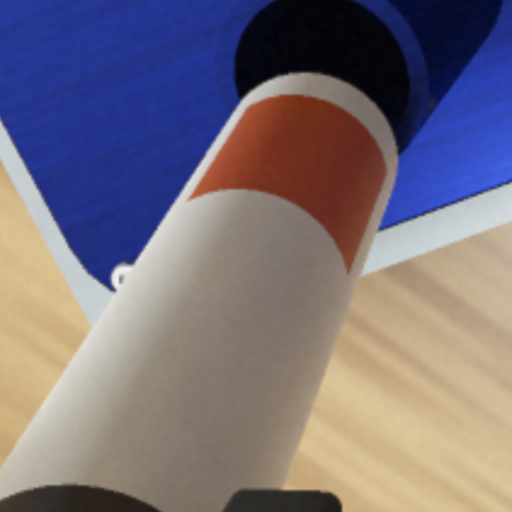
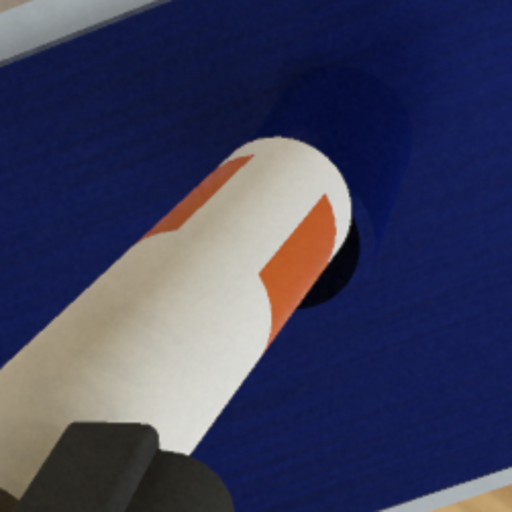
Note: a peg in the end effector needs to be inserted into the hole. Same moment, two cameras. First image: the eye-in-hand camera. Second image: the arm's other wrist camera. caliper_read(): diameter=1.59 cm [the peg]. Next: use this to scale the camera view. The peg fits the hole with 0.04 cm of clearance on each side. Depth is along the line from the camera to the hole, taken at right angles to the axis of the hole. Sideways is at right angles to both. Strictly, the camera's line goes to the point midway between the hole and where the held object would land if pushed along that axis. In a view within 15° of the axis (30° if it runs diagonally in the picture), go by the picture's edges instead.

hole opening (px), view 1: [321, 79]
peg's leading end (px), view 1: [311, 156]
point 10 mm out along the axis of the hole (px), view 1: [296, 105]
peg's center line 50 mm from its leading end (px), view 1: [211, 356]
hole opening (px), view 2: [288, 243]
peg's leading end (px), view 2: [281, 206]
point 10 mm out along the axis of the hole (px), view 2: [274, 271]
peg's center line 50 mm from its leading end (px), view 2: [139, 367]
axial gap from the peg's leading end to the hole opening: 5 mm
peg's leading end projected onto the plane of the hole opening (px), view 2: [288, 192]
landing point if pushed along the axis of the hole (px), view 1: [324, 142]
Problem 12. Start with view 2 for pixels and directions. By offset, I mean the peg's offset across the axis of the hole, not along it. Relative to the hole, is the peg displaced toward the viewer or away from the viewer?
Toward the viewer
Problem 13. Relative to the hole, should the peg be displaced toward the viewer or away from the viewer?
Away from the viewer
